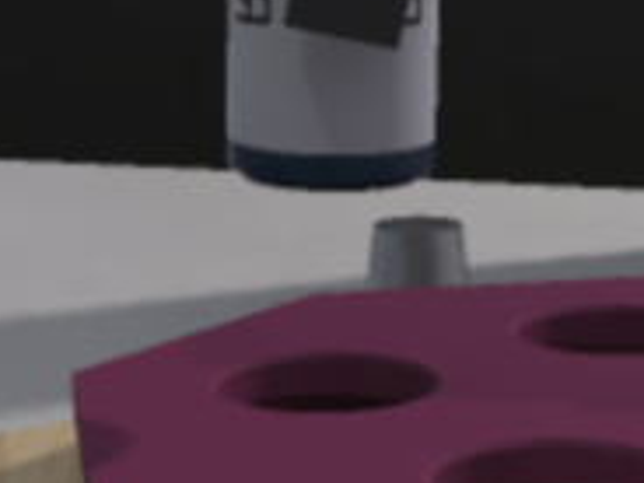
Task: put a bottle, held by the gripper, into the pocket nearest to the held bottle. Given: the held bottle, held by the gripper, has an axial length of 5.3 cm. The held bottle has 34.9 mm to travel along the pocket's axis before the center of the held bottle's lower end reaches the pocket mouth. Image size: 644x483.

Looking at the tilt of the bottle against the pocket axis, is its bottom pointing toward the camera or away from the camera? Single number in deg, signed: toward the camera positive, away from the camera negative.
-1

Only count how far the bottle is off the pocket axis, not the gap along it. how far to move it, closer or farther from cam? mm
farther, 6.3 mm

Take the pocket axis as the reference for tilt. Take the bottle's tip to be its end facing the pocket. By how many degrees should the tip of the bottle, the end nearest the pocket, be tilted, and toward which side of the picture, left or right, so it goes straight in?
2° to the right

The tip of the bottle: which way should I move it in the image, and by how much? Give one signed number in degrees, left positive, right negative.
-2°
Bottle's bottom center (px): (330, 175)
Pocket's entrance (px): (325, 381)
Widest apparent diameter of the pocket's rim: 218 px
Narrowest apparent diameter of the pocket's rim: 58 px
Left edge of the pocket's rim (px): (216, 382)
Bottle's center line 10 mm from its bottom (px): (331, 111)
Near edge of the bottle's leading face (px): (330, 192)
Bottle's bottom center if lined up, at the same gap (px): (321, 168)
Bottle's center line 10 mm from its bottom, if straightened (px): (329, 111)
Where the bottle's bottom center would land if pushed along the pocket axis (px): (333, 391)
